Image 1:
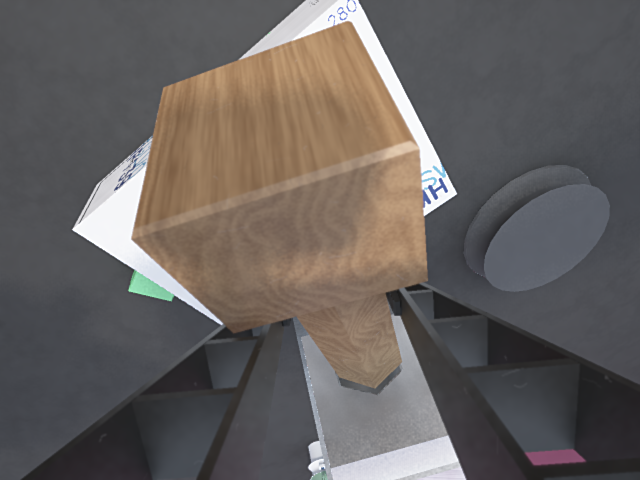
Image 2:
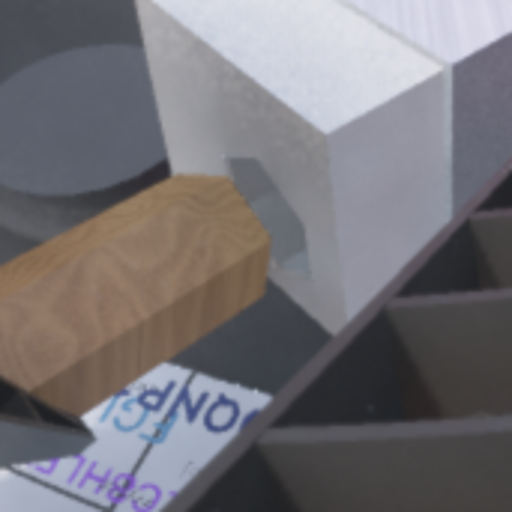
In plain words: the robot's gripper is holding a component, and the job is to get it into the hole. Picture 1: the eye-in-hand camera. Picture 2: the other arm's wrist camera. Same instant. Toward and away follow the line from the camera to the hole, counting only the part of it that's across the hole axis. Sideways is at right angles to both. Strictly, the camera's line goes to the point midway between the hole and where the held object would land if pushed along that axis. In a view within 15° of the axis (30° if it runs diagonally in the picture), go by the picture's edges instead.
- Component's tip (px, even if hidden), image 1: [366, 352]
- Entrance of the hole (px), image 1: [365, 361]
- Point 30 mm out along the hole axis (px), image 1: [363, 320]
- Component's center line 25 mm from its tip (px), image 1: [356, 330]
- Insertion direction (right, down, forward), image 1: [0.12, 0.78, 0.62]
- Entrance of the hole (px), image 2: [266, 217]
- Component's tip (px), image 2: [224, 232]
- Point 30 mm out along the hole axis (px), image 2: [155, 282]
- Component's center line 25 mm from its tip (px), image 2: [139, 282]
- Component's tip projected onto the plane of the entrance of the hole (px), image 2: [265, 208]
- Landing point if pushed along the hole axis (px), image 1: [367, 367]

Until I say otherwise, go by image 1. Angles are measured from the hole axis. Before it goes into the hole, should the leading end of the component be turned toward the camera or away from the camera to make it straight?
toward

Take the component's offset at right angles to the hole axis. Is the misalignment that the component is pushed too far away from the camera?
No

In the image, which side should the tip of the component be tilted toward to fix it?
Left

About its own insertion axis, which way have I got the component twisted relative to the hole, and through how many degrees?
Clockwise, through 6.1 degrees.

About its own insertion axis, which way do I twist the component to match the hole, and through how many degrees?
Counterclockwise, through 6.1 degrees.

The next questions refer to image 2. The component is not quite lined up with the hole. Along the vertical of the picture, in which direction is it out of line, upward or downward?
Upward

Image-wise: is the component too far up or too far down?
Too far up
